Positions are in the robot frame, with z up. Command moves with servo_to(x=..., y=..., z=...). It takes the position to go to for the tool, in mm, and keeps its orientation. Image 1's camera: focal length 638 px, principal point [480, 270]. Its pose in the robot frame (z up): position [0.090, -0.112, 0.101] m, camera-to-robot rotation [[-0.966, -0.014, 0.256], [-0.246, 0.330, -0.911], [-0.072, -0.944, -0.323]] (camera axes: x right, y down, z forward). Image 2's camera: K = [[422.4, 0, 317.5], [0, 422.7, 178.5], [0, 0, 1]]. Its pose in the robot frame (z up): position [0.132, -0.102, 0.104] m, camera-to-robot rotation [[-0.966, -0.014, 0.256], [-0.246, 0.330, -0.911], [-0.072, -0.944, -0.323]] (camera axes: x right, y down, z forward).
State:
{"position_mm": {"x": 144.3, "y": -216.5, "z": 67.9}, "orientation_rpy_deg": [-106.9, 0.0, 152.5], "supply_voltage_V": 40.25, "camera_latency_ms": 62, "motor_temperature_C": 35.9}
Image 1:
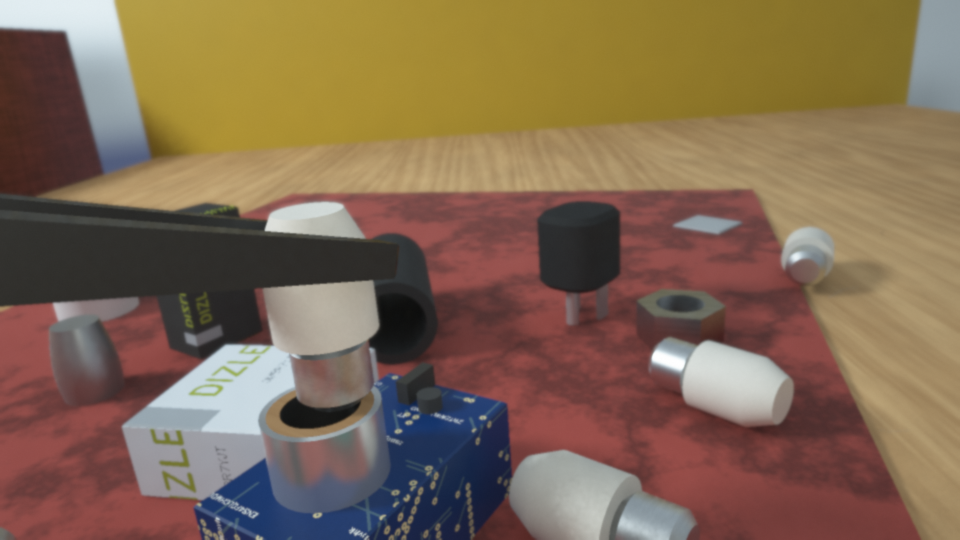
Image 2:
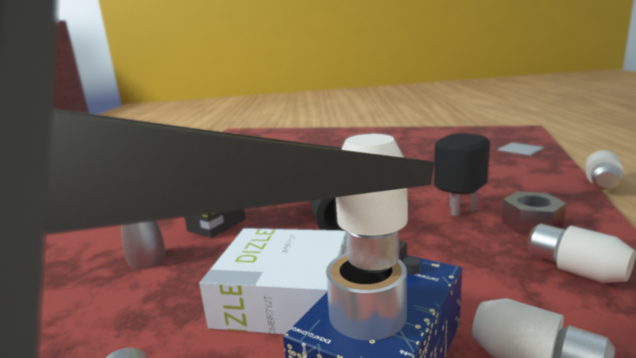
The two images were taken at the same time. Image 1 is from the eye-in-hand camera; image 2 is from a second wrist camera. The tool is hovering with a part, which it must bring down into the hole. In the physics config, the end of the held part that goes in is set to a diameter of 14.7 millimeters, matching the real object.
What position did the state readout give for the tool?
{"x": 144.3, "y": -216.5, "z": 67.9}

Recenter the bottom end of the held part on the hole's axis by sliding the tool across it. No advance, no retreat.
servo_to(x=146.1, y=-213.0, z=67.9)

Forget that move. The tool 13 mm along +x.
servo_to(x=157.3, y=-216.5, z=67.9)
